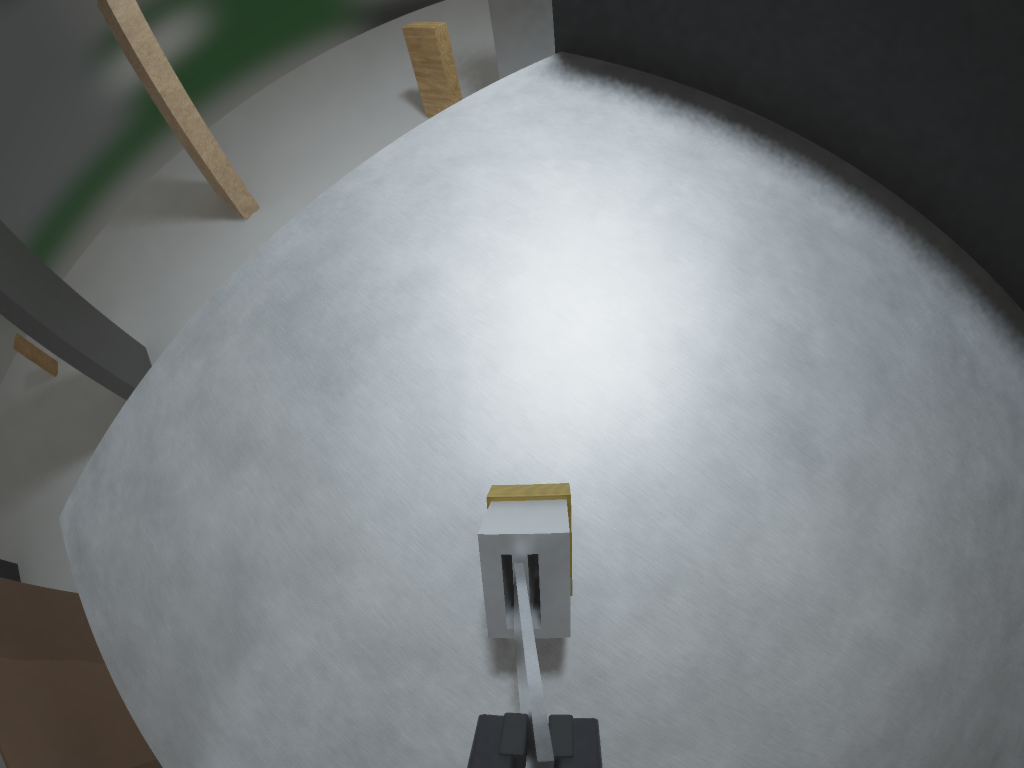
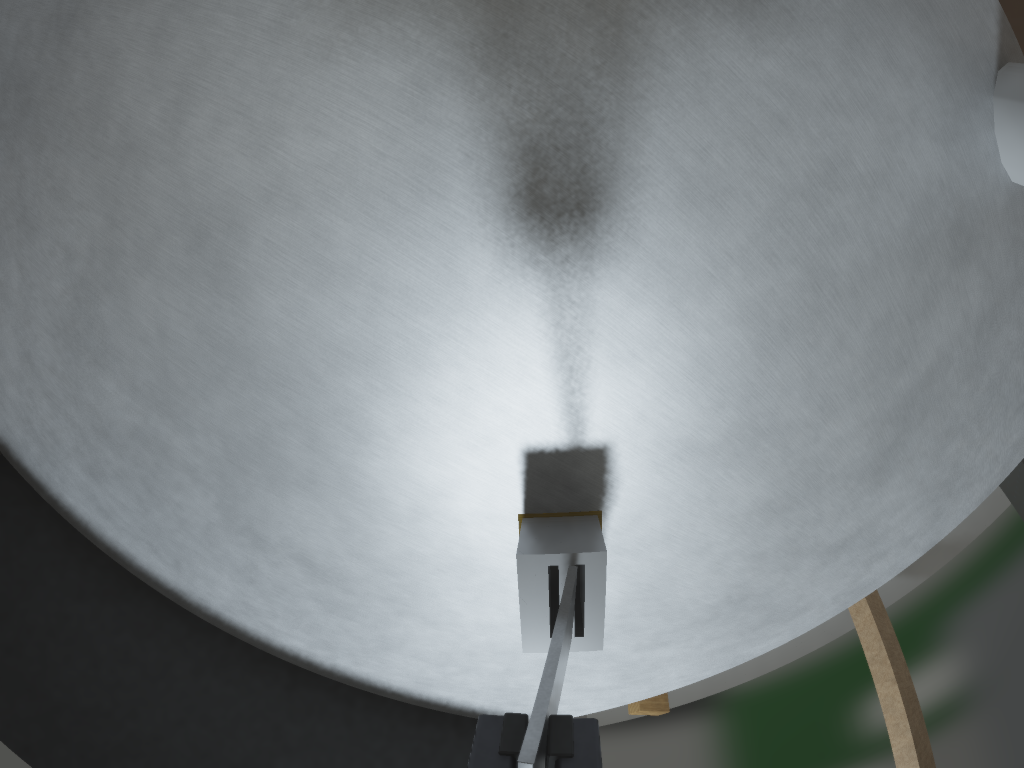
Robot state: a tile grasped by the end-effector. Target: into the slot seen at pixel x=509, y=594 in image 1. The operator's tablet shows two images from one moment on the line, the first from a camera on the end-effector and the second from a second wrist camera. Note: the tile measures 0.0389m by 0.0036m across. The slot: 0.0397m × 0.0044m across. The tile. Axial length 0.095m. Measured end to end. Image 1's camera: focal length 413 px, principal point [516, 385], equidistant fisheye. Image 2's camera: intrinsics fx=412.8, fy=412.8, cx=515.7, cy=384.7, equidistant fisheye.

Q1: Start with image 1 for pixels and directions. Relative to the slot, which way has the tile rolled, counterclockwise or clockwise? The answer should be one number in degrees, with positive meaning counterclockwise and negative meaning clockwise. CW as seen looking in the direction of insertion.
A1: -3
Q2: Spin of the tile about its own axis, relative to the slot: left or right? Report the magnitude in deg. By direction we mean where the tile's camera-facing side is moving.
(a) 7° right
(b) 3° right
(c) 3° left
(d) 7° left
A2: b
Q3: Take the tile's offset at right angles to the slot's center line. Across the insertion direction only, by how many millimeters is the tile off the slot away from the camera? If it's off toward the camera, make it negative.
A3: +1 mm
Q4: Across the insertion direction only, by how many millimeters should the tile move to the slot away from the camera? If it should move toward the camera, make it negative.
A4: -1 mm
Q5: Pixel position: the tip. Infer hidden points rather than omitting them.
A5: [518, 601]
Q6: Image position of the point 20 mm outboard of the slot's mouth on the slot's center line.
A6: [504, 620]
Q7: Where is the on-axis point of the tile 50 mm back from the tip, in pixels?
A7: [527, 682]
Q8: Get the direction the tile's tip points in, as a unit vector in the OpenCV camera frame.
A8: [-0.06, -0.08, 1.00]
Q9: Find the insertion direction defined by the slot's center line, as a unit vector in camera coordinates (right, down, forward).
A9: [0.08, -0.08, 0.99]
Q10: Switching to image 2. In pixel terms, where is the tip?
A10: [570, 604]
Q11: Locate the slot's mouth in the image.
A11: [579, 603]
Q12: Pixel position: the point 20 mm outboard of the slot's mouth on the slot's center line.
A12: [582, 630]
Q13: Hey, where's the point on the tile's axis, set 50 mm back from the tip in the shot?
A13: [553, 685]
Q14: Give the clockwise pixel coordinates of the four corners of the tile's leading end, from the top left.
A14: [568, 565], [577, 566], [571, 638], [563, 637]
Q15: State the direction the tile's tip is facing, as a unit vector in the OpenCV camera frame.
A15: [0.22, -0.08, 0.97]
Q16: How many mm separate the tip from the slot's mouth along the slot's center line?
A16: 3 mm
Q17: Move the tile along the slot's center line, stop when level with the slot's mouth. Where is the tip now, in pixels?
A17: [570, 600]
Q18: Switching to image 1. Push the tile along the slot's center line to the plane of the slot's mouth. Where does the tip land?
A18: [518, 597]
